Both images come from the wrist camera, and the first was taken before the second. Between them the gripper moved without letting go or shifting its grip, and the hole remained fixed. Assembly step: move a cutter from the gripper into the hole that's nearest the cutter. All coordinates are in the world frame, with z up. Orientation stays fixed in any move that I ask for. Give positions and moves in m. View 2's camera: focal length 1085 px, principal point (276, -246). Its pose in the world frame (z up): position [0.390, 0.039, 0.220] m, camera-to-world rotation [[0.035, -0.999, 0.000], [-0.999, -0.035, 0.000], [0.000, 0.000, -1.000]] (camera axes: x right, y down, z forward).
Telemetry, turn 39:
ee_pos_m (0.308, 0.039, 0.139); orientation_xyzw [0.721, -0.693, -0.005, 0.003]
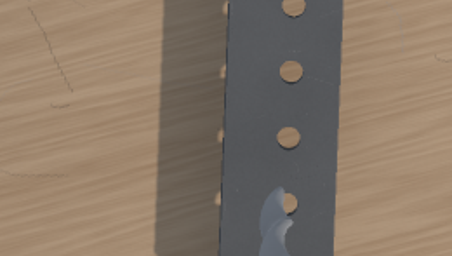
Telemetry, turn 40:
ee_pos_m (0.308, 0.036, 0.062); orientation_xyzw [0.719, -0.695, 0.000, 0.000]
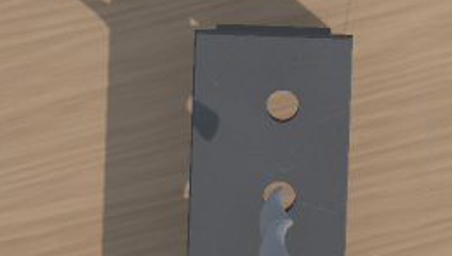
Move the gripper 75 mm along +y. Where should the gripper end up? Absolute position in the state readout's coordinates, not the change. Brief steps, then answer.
Now at (0.308, 0.036, 0.062)
Move by (0.000, 0.075, 0.000)
x: 0.308 + 0.000 = 0.308
y: 0.036 + 0.075 = 0.111
z: 0.062 + 0.000 = 0.062
Final answer: (0.308, 0.111, 0.062)

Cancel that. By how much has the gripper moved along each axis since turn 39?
(0.000, -0.003, -0.077)
